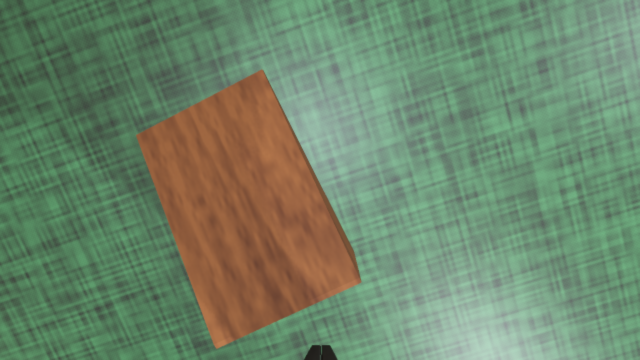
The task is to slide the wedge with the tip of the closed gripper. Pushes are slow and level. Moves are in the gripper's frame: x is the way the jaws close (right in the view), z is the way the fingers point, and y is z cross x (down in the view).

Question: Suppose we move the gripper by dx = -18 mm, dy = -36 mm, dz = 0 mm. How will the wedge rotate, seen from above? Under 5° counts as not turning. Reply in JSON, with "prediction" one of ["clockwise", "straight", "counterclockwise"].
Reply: {"prediction": "straight"}

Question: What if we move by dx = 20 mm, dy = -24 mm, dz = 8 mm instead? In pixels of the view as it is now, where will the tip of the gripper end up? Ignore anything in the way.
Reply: (370, 292)

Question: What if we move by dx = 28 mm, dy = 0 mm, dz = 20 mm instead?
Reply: (381, 328)
